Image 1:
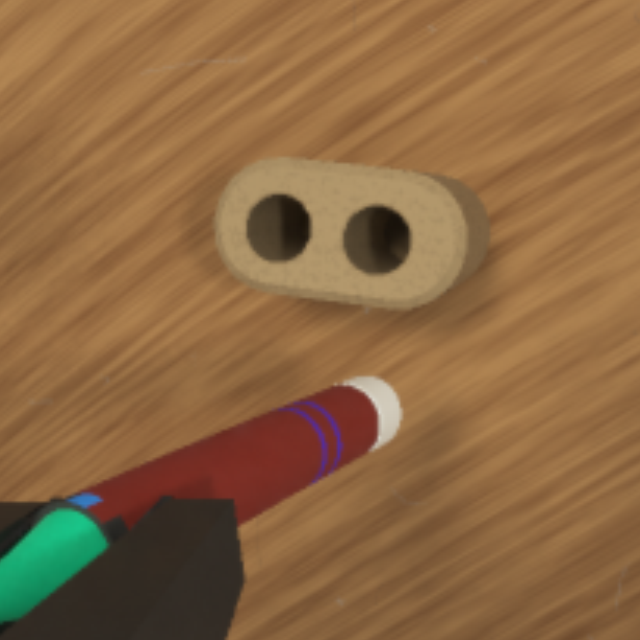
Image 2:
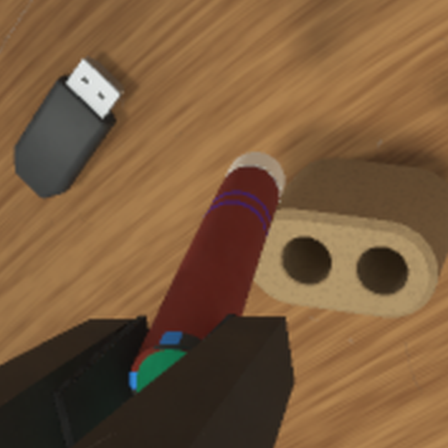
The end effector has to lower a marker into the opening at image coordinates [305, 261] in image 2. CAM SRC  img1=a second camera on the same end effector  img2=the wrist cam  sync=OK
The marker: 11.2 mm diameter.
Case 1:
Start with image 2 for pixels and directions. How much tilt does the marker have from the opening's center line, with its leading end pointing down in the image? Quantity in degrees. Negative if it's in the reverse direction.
-0.5
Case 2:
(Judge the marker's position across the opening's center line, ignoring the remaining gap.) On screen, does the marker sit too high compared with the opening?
Yes
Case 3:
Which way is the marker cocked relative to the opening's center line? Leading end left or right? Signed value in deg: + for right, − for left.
-11.1
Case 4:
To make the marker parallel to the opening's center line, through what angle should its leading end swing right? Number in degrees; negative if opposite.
11.1
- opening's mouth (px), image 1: (376, 240)
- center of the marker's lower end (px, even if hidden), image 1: (369, 410)
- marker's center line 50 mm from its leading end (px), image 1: (202, 491)
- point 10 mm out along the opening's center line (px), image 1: (363, 243)
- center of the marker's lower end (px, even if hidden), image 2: (256, 178)
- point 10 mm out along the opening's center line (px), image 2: (293, 281)
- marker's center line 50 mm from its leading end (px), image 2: (209, 292)
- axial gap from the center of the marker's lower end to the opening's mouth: 17 mm
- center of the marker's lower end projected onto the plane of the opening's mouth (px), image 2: (283, 150)
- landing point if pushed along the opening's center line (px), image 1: (390, 391)
